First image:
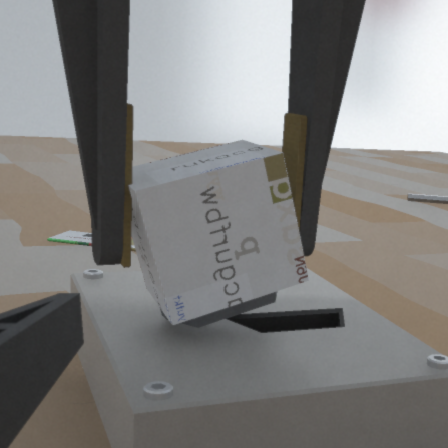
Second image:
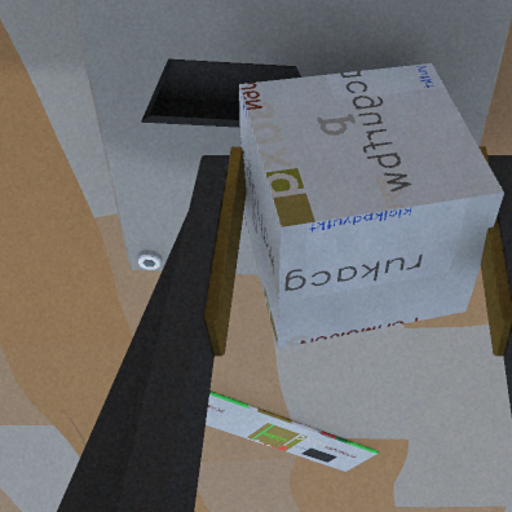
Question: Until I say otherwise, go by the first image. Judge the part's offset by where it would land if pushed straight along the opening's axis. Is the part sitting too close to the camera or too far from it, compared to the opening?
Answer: Too close
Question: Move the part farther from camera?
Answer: Yes
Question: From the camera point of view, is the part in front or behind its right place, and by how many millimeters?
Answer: In front, 5.8 mm
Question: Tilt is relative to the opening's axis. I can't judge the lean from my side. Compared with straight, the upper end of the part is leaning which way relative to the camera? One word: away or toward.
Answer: toward
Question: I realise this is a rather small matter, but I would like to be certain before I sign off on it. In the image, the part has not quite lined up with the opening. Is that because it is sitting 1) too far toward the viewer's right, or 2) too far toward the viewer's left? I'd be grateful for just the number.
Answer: 2
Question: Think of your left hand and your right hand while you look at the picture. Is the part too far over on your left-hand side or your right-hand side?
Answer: It's too far over on the left-hand side.
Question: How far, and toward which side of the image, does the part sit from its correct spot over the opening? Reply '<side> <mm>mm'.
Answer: left 15.7mm
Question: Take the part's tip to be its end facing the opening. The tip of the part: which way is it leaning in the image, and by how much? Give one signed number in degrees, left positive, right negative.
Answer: -15°
